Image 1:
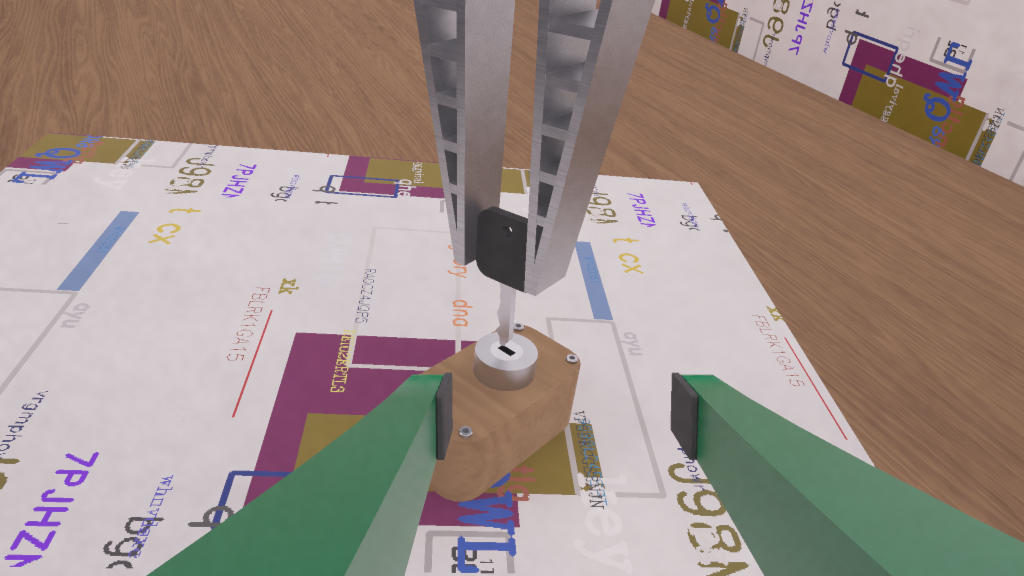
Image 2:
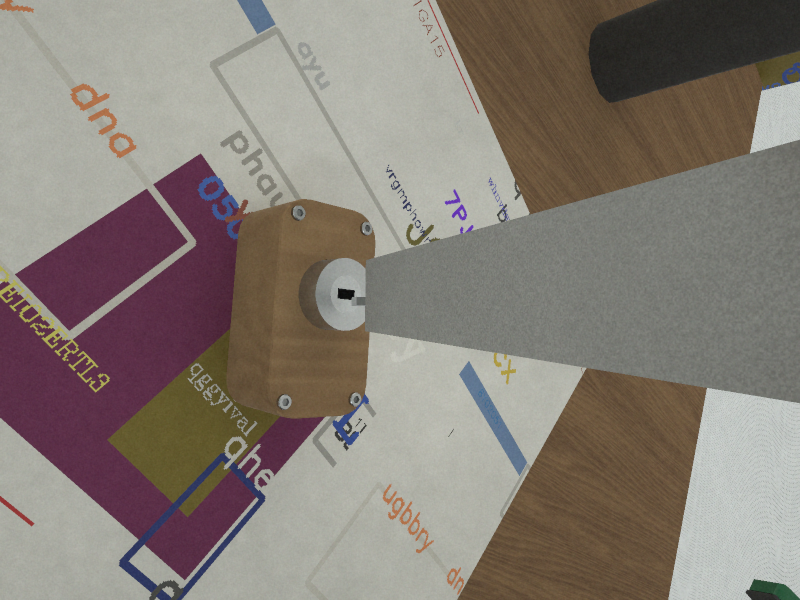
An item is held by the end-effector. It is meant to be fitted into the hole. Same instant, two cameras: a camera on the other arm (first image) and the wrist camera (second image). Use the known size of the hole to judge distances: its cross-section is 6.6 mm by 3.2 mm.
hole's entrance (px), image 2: [346, 294]
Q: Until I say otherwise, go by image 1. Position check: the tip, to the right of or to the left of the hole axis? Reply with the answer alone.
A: left
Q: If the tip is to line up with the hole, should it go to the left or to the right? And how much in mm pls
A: right, 1.4 mm
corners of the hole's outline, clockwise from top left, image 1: [497, 348], [502, 344], [516, 352], [510, 356]
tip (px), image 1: [503, 343]
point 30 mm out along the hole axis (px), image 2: [411, 292]
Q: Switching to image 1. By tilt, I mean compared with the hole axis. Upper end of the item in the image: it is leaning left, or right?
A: left
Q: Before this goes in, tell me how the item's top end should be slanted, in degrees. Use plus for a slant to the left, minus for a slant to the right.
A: -3°
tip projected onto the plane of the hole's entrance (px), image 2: [345, 301]
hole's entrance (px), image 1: [506, 350]
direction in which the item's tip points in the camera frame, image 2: [-0.62, 0.01, 0.78]
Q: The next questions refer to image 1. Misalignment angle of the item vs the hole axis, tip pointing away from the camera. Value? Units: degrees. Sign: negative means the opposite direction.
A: -2
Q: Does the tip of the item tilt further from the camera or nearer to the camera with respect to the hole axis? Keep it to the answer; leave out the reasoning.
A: nearer
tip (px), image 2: [354, 301]
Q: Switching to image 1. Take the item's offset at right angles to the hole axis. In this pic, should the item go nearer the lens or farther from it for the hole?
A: Farther
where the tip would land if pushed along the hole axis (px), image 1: [502, 353]
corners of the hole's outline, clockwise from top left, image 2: [338, 288], [354, 290], [354, 300], [337, 298]
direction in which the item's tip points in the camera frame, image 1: [-0.06, 0.87, 0.50]
